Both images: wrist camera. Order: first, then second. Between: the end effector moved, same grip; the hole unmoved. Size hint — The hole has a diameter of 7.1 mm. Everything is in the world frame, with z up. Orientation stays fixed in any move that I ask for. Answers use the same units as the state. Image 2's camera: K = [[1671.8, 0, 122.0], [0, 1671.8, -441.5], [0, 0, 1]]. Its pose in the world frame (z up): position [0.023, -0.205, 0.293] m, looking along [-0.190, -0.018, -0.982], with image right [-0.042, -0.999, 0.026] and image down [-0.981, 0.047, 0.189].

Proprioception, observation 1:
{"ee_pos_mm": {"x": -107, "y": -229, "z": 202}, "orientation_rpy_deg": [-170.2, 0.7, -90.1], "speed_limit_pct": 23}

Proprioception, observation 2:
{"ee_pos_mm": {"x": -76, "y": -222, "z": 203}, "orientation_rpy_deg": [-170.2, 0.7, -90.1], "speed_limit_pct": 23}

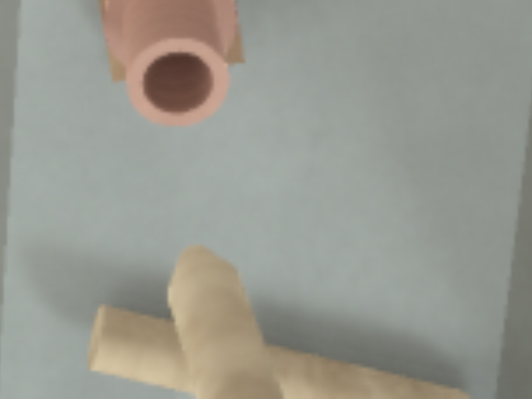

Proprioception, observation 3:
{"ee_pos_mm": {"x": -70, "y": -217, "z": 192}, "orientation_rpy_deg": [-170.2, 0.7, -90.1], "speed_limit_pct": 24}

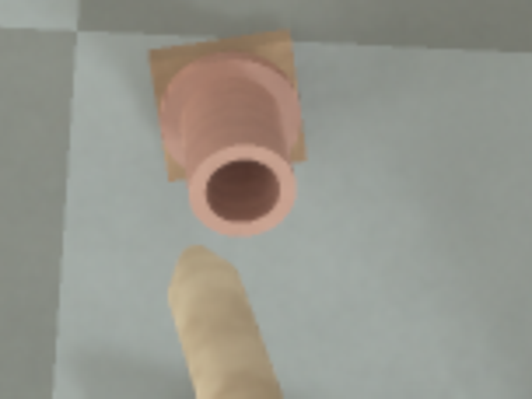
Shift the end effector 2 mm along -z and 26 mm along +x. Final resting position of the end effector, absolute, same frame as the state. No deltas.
{"x": -44, "y": -217, "z": 190}
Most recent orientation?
[-170.2, 0.7, -90.1]
